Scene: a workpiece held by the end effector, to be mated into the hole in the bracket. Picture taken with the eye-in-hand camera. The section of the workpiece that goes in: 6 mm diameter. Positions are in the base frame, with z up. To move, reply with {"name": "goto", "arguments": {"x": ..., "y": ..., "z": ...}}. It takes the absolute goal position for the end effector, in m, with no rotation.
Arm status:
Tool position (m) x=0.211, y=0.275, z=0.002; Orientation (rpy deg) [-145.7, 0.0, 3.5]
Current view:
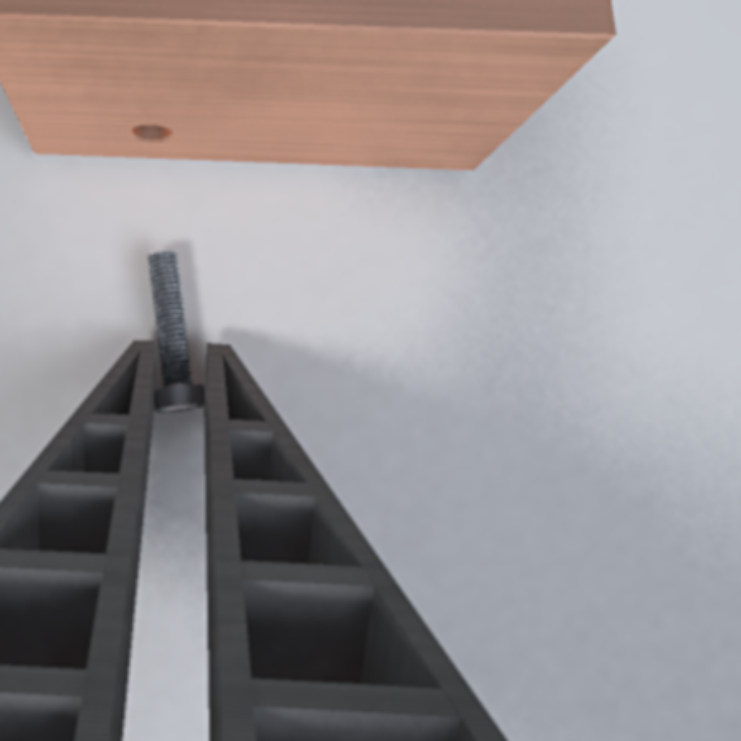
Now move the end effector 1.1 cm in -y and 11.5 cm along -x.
{"name": "goto", "arguments": {"x": 0.096, "y": 0.264, "z": 0.002}}
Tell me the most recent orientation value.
[-145.7, 0.0, 3.5]
